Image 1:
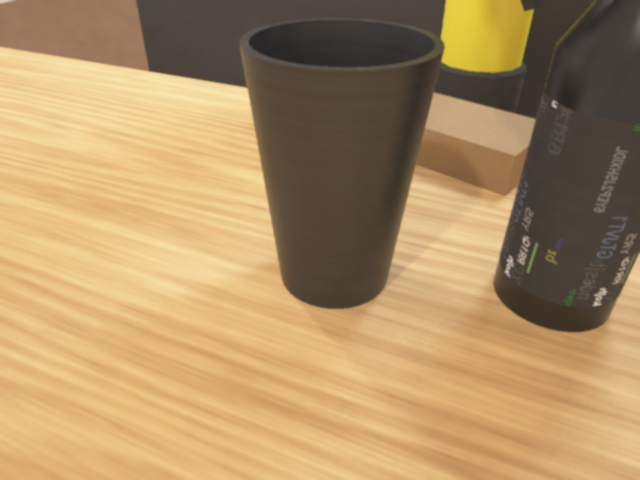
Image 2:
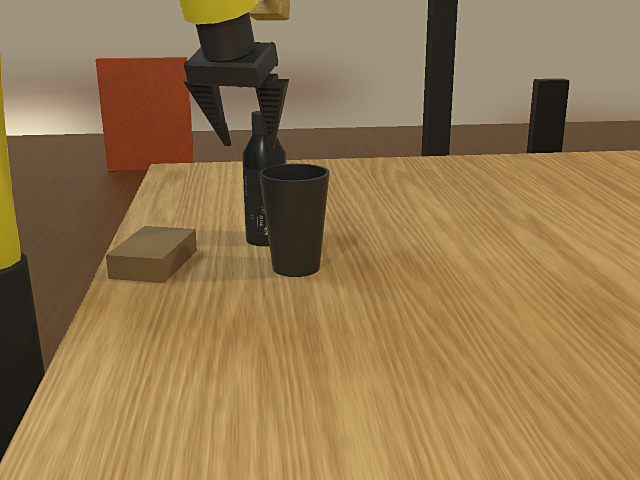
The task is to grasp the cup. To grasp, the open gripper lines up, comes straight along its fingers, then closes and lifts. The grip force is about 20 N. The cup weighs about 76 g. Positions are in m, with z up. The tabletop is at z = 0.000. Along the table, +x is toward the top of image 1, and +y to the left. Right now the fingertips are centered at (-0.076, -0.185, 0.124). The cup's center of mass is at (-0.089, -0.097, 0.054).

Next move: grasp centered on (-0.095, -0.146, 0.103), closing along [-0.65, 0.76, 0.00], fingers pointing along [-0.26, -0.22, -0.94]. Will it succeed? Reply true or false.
false
